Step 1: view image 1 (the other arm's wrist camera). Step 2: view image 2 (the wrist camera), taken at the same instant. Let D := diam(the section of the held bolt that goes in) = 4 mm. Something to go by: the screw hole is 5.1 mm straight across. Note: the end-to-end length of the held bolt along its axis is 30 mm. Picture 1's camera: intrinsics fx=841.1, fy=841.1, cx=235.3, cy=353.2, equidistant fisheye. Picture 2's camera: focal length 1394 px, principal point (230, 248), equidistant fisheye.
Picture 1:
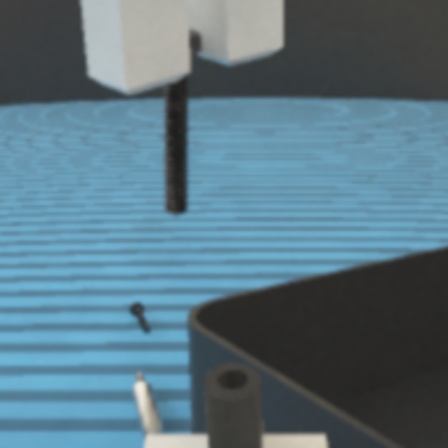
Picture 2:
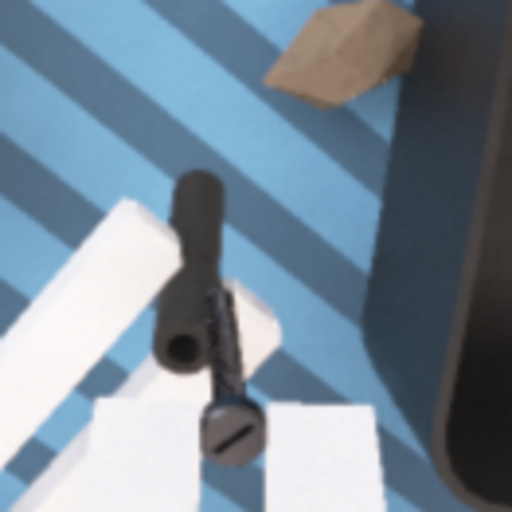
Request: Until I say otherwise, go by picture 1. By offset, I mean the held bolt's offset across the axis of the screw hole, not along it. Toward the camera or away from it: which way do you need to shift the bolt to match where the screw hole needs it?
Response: Toward

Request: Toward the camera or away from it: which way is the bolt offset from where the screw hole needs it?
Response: Away

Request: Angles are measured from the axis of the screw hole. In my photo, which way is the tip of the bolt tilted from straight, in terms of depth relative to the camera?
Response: Toward the camera

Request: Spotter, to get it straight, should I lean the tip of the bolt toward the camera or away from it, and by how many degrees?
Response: Away from the camera, 3°

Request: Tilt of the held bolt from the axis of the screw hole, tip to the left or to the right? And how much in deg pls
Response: Left, 3°

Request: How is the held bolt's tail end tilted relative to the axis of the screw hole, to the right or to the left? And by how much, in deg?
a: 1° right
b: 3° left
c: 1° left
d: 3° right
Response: d
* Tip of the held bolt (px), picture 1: (176, 210)
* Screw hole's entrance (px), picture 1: (232, 379)
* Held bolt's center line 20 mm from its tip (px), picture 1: (176, 94)
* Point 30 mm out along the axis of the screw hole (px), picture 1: (226, 212)
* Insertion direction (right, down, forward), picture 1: [0.03, 0.80, 0.60]
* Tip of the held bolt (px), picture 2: (219, 300)
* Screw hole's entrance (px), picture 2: (183, 349)
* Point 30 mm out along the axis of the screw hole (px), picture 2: (171, 474)
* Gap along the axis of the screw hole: 20.9 mm
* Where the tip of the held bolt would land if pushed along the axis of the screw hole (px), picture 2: (223, 225)
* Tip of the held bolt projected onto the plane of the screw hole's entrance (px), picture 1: (183, 315)
